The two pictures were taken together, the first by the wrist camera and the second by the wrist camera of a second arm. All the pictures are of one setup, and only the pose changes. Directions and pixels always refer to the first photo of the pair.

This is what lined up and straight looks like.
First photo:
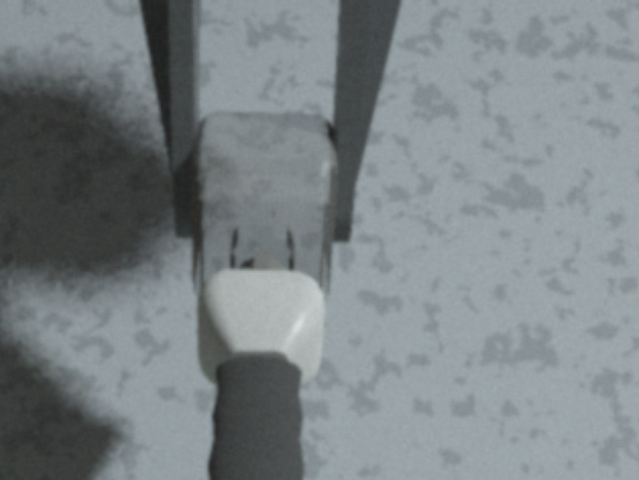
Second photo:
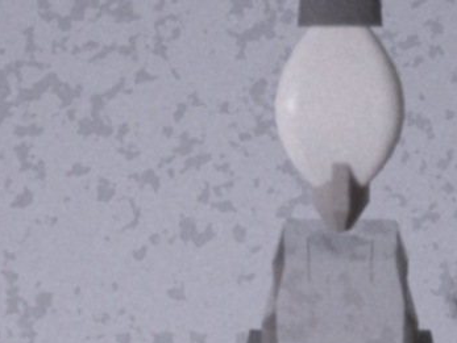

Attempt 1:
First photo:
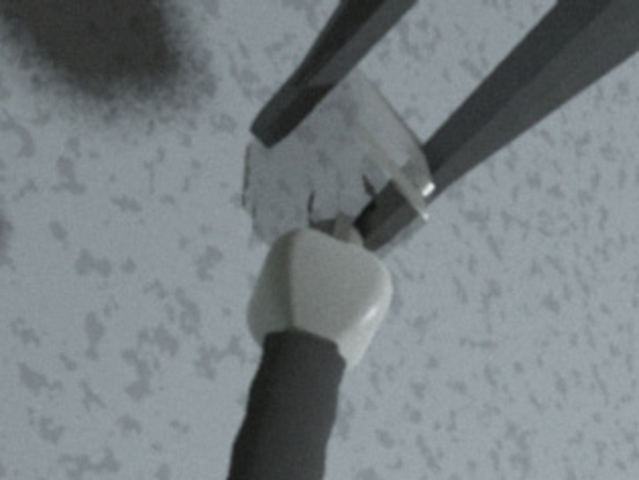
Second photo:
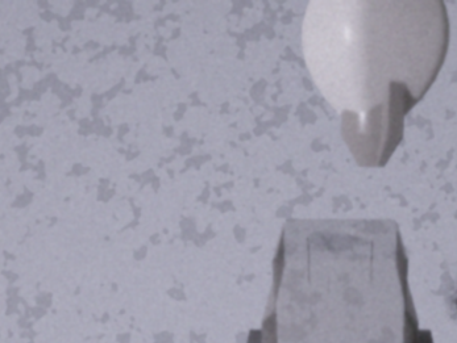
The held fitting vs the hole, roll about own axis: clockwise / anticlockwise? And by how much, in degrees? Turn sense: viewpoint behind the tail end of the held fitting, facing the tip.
29° anticlockwise
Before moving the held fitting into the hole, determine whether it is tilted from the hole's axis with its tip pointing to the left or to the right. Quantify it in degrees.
11° right
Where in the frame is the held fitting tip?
(335, 228)
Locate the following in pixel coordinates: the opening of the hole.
(339, 225)
